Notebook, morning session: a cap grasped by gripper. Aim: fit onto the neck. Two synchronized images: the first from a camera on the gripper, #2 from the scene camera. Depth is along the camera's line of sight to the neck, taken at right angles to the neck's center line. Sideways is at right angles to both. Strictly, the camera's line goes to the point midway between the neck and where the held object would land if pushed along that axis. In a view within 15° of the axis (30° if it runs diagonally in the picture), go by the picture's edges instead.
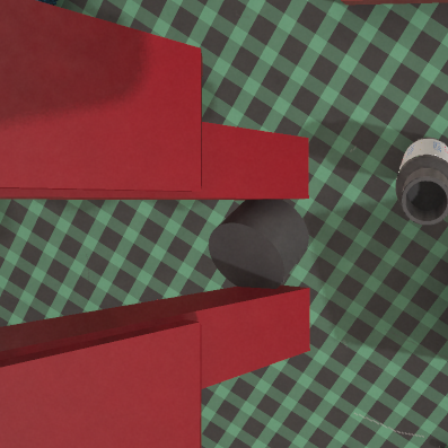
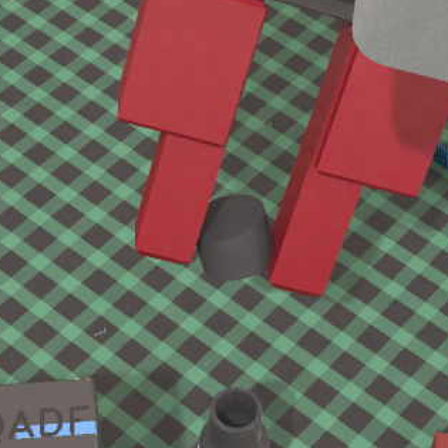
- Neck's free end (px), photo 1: (426, 201)
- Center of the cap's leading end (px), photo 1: (273, 227)
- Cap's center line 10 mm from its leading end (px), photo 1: (249, 254)
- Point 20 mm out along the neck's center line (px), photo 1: (425, 226)
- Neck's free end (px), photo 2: (236, 409)
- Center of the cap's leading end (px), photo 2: (239, 257)
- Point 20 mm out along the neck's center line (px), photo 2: (239, 359)
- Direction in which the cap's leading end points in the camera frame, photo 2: [0.24, 0.72, 0.65]
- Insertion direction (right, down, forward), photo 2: [-0.02, 0.54, 0.84]
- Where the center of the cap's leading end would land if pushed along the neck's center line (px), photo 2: (237, 289)
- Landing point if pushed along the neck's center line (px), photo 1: (288, 213)
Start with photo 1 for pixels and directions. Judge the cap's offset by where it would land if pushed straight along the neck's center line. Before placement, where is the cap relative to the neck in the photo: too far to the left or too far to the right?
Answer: It's too far to the left.
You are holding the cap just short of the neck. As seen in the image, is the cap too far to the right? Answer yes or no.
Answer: No
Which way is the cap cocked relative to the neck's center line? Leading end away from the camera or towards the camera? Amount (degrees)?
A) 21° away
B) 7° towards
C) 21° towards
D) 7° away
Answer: C
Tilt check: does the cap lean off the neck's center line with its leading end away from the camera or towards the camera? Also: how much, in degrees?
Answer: 21° towards
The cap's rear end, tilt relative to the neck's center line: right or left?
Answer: Left
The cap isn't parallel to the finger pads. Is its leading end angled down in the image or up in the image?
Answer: Up
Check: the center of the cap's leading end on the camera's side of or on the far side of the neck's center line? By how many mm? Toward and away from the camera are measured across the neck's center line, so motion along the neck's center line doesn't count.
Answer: 19.2 mm to the far side
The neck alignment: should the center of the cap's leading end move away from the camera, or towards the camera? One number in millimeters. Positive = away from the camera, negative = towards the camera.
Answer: -19.2
